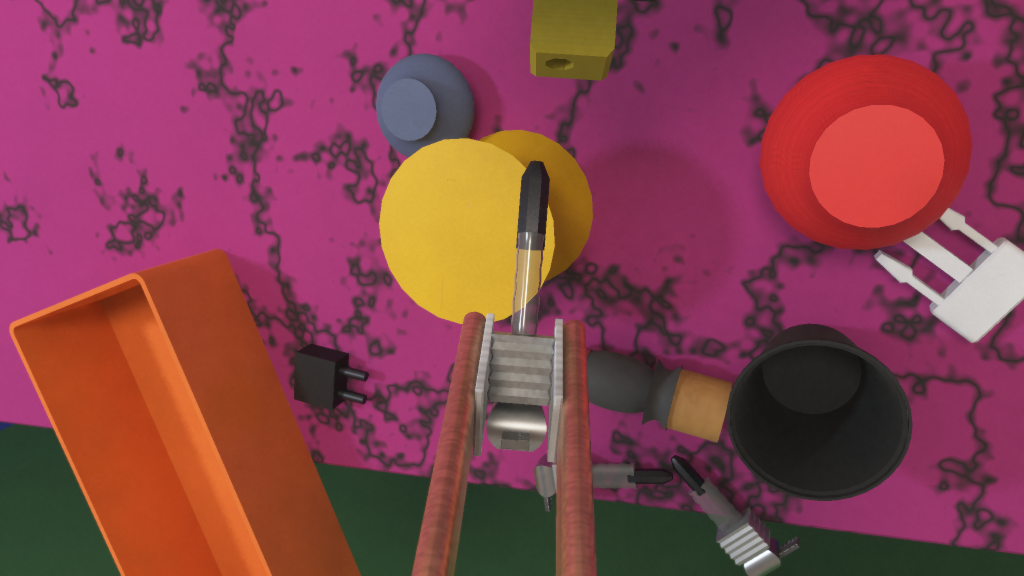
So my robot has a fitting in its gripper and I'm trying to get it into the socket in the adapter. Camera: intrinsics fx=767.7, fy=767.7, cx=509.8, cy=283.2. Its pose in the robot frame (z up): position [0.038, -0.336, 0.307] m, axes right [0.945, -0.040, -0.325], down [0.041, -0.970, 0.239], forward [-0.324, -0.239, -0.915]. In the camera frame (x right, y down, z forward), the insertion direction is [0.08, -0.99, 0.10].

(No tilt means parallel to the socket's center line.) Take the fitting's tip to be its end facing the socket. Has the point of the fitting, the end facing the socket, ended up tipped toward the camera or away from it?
Toward the camera
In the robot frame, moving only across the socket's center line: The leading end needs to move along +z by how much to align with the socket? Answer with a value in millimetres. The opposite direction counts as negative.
-6.4
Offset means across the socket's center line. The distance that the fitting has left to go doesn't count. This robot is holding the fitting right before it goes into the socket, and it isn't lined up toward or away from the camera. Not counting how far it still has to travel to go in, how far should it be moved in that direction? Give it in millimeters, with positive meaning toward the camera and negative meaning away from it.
-6.2 mm
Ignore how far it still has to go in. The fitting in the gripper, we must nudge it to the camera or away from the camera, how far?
Away from the camera, 6.2 mm.
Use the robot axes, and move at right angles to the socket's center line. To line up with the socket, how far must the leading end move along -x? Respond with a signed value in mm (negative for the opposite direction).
-1.4
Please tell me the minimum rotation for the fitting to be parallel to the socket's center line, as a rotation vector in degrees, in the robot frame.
[-4, 0, 1]
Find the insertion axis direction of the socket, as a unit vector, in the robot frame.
[0.00, 0.93, -0.36]
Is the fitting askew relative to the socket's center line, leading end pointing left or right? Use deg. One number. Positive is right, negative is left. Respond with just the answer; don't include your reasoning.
0
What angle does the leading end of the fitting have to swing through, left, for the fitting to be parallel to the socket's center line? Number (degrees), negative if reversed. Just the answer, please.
0
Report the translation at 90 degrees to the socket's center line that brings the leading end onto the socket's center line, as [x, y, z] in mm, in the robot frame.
[1.4, -2.4, -6.4]
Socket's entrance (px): (559, 64)
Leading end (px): (536, 162)
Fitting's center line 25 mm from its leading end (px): (527, 278)
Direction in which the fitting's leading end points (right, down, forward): [0.08, -1.00, 0.03]
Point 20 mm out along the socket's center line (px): (553, 150)
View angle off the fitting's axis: 79°
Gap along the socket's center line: 24.4 mm
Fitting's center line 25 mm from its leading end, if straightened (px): (528, 277)
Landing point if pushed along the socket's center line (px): (545, 52)
